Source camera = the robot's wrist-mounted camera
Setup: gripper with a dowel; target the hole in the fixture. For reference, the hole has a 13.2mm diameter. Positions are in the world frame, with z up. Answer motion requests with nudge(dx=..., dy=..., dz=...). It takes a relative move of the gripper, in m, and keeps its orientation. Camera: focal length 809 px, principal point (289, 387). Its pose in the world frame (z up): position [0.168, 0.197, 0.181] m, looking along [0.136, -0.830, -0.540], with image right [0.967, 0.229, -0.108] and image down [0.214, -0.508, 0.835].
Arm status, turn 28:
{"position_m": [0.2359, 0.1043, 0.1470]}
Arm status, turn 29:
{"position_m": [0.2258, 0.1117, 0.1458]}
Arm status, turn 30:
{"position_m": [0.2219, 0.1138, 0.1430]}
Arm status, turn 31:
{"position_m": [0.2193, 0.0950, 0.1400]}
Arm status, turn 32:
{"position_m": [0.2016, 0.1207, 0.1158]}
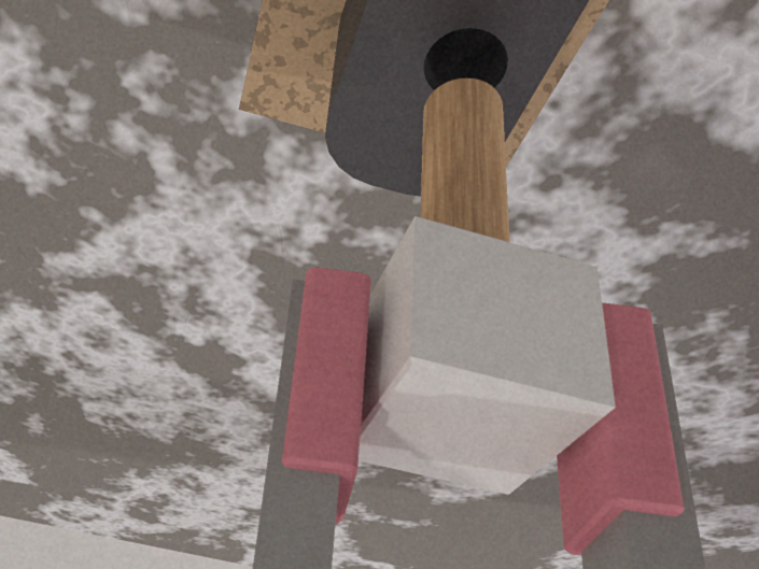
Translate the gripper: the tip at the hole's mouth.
nudge(dx=-0.0001, dy=0.0014, dz=-0.0096)

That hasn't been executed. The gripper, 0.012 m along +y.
nudge(dx=0.0000, dy=0.0120, dz=0.0000)

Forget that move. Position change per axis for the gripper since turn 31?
[-0.0177, 0.0257, -0.0242]
